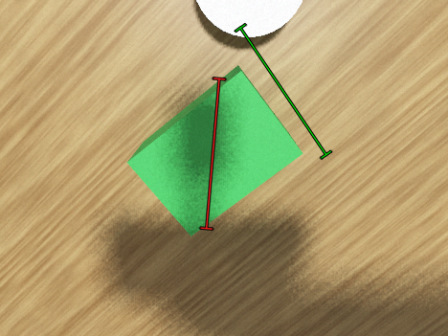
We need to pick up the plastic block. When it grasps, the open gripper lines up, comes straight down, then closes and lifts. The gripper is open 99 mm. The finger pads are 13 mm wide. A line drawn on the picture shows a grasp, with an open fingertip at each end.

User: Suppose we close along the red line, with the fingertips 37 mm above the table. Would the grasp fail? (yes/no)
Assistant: yes
